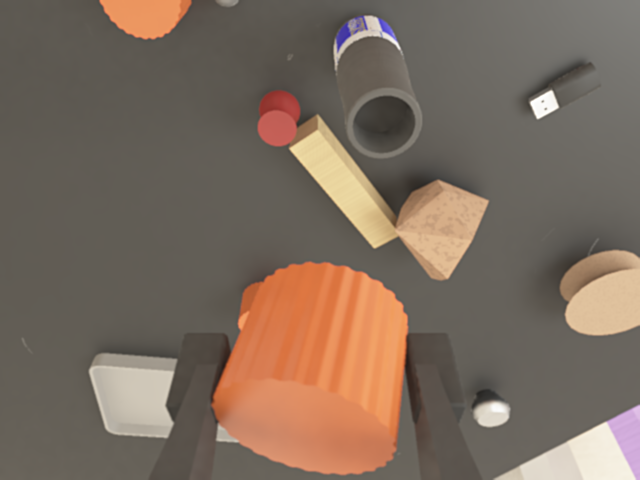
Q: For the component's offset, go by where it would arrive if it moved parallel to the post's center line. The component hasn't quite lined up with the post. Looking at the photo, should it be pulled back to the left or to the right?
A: It should be pulled back to the right.

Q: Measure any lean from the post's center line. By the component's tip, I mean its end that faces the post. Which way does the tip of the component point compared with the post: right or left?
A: Right

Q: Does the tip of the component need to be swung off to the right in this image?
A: No.

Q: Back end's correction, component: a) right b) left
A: a
